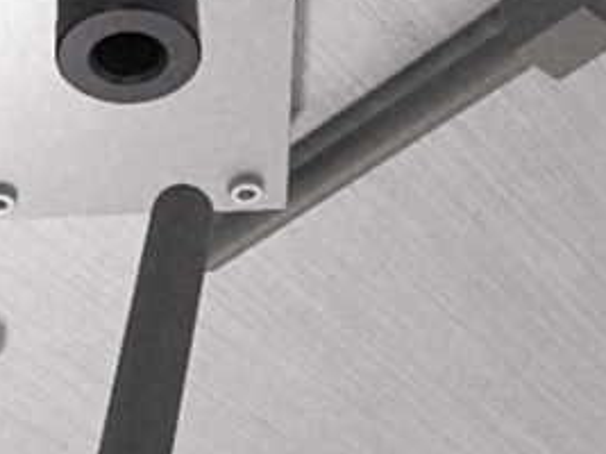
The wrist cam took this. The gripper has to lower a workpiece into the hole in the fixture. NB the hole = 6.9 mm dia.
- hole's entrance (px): (128, 58)
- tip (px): (187, 190)
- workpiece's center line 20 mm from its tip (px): (149, 382)
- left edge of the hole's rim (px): (94, 60)
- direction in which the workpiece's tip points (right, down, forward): [0.22, -0.69, 0.69]
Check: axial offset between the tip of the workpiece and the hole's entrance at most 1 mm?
no
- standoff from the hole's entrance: 15.6 mm
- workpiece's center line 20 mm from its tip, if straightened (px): (200, 385)
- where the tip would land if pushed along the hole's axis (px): (179, 65)
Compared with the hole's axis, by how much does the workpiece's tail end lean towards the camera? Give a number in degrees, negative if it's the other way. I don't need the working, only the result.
-0.2
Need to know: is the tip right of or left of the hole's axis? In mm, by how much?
right, 5.1 mm
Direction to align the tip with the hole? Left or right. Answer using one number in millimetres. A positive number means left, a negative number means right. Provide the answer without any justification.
5.1
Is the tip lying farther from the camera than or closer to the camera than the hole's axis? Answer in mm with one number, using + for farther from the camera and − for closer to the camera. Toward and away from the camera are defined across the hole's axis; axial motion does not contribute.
1.3
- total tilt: 12.2 deg
